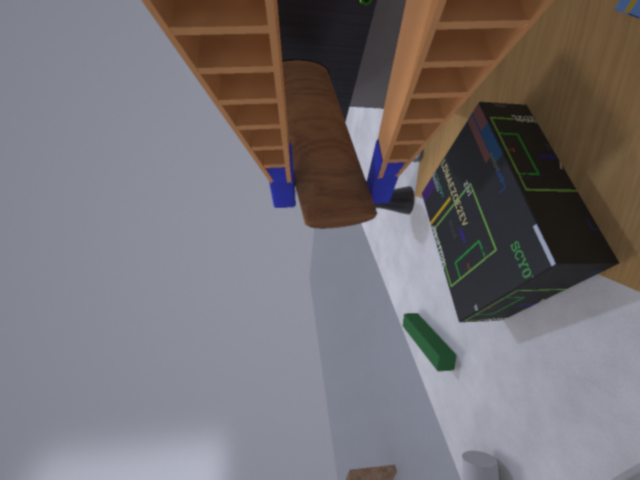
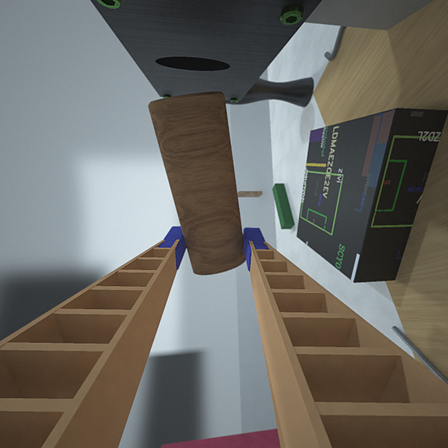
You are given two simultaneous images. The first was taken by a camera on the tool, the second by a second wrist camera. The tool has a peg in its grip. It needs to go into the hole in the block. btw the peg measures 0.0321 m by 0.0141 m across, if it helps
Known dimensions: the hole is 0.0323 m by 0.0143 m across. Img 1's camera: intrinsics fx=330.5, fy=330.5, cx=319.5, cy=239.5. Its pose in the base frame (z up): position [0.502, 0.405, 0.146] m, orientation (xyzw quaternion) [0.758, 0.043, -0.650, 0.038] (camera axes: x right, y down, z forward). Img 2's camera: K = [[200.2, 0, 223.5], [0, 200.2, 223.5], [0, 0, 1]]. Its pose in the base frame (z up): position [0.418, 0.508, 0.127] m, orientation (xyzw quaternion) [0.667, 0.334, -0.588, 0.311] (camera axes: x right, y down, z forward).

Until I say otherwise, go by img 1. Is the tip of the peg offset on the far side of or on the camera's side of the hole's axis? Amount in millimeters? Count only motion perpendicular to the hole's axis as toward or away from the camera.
10.3 mm to the camera's side
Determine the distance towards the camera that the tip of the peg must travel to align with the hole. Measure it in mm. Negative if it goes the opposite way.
-10.3
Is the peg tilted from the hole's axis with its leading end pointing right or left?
Left
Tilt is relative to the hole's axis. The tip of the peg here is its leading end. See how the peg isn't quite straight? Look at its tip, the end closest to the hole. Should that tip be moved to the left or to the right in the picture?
Right
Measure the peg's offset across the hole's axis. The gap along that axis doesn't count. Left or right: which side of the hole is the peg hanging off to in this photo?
left
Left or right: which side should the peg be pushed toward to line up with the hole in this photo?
right
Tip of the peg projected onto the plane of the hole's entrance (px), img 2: (184, 53)
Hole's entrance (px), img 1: (300, 71)
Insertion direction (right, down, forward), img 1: [-0.07, -0.88, 0.46]
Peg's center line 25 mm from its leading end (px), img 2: (198, 159)
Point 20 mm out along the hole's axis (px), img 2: (195, 116)
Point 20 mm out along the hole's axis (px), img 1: (302, 95)
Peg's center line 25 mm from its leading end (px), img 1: (308, 108)
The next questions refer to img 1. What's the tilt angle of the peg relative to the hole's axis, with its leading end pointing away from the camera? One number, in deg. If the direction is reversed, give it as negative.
-5
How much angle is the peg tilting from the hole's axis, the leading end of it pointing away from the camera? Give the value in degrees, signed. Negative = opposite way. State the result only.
-5
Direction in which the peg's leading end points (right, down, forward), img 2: [-0.15, -0.90, -0.41]
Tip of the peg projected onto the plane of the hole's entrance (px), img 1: (296, 53)
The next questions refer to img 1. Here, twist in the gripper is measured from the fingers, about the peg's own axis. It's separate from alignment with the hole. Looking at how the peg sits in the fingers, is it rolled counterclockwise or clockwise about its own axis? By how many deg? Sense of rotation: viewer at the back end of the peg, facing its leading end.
12 deg clockwise
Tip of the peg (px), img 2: (186, 97)
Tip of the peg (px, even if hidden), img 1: (297, 71)
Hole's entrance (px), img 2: (193, 64)
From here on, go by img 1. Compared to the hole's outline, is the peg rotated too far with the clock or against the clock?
with
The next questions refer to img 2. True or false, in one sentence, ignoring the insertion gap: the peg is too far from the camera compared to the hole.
False, it is not too far from the camera.
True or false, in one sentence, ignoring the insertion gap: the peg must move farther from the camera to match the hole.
True, it must move farther from the camera.
